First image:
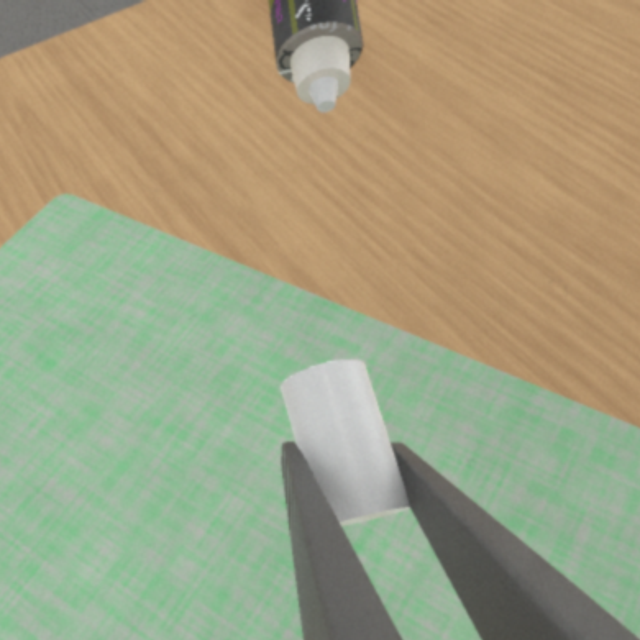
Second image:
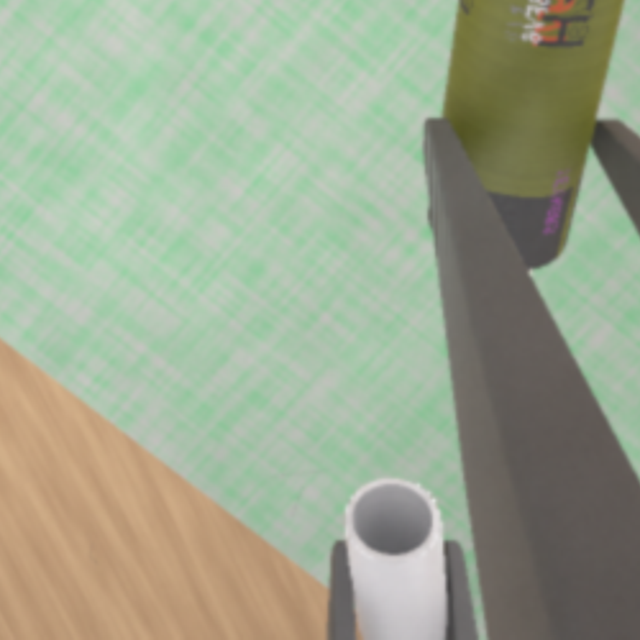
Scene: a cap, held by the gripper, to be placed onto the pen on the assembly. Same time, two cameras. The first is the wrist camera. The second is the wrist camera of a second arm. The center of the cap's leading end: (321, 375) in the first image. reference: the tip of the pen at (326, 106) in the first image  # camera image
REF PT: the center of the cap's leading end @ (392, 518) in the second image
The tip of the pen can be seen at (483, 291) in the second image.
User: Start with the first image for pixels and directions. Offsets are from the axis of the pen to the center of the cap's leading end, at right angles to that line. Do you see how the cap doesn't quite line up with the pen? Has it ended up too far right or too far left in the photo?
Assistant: It's ended up too far left.
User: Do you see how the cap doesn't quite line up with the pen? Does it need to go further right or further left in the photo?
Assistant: It needs to go further right.
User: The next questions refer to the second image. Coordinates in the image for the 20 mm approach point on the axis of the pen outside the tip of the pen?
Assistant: (466, 383)
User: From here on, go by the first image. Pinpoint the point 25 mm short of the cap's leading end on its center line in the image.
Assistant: (358, 496)
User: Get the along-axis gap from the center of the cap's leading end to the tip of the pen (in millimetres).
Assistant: 59.8 mm
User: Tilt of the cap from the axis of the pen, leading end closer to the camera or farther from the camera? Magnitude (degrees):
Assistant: farther, 1°
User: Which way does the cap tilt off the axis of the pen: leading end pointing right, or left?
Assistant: left
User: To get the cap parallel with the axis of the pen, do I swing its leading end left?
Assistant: no
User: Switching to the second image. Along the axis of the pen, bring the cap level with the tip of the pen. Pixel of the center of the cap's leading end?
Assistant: (428, 274)
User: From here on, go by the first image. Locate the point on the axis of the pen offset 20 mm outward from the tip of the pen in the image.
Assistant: (337, 188)
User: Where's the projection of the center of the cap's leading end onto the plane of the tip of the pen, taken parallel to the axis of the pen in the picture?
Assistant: (289, 118)
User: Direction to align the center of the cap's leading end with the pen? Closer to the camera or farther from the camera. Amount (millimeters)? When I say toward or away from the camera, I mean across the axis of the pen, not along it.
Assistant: closer, 1.4 mm
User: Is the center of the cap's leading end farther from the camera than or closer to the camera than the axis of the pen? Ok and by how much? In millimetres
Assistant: farther, 1.4 mm
